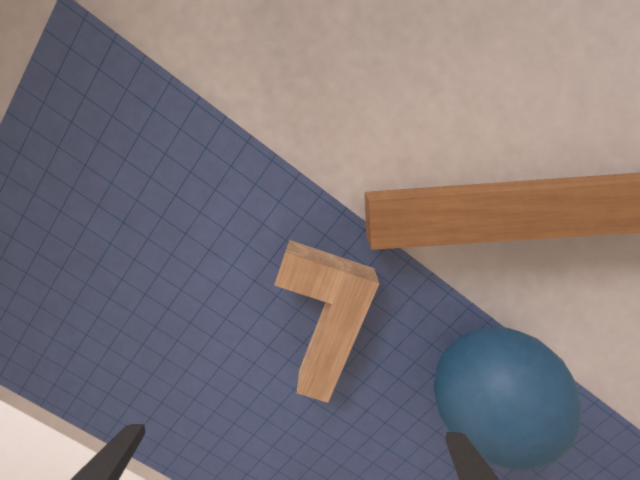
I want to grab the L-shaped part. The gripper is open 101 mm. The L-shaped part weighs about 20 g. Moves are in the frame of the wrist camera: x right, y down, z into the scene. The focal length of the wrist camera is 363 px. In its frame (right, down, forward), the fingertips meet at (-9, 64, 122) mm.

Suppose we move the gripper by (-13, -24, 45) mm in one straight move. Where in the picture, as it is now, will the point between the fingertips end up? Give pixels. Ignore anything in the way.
(272, 327)

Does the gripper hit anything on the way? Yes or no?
No
